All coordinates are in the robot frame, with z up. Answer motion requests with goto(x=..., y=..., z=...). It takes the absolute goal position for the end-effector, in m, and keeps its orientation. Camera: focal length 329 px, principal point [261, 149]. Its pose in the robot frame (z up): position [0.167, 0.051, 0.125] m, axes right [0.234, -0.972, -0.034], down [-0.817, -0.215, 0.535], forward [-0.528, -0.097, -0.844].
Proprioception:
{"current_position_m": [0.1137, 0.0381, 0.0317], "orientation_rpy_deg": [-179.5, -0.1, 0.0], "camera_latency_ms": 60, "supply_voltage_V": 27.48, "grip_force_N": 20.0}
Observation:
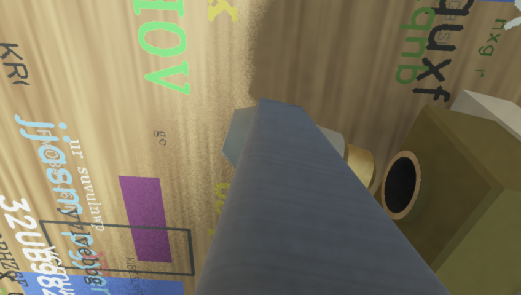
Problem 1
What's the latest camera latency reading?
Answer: 60 ms
